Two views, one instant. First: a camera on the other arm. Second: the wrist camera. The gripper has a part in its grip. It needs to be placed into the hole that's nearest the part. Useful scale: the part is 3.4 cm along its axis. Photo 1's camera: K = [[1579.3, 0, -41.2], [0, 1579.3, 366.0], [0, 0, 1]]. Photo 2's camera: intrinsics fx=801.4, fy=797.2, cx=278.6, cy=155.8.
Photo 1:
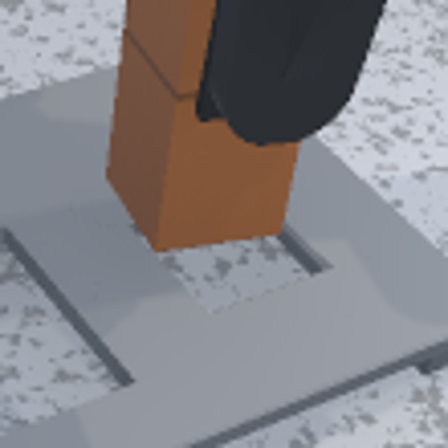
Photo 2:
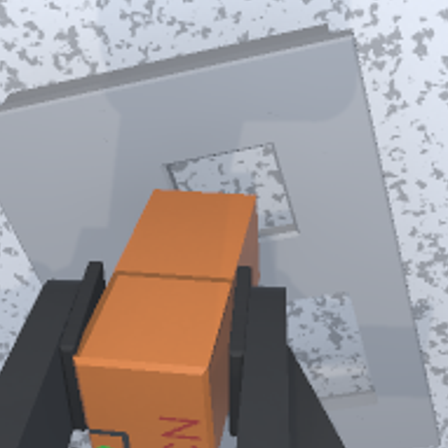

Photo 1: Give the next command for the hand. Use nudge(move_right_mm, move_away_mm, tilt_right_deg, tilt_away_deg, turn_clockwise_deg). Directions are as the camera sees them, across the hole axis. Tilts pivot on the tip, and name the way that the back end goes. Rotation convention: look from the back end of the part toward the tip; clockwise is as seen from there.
nudge(4.6, -1.1, 2, -6, -13)
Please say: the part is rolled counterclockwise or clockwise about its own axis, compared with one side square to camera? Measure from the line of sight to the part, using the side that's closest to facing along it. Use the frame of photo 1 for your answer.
Counterclockwise
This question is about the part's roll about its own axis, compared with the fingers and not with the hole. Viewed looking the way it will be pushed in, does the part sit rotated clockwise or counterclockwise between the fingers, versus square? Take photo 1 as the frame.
counterclockwise
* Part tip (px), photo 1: (190, 209)
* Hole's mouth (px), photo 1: (226, 243)
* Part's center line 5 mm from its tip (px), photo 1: (197, 170)
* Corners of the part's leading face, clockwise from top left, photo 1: (111, 184), (222, 168), (273, 236), (157, 253)
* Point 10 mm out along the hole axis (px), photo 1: (243, 172)
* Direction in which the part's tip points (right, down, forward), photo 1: [-0.04, 0.76, 0.65]
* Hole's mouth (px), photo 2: (231, 201)
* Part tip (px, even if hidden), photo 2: (209, 232)
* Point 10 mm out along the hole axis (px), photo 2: (226, 243)
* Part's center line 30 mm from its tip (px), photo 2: (154, 388)
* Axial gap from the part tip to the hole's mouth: 3 mm
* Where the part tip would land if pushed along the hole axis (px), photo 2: (210, 220)
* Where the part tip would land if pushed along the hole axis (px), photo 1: (186, 228)
